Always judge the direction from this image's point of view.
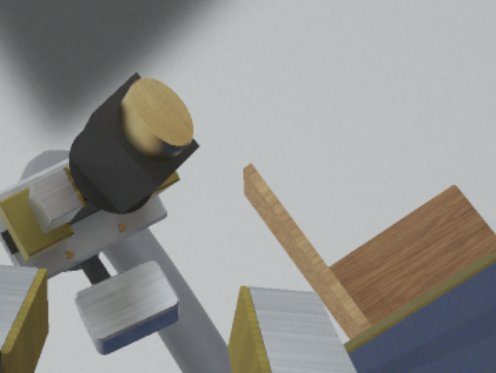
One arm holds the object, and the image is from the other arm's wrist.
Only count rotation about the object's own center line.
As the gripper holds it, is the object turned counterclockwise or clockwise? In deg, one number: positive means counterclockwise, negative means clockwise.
17
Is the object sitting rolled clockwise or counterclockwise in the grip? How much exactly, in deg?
Counterclockwise, 17 degrees
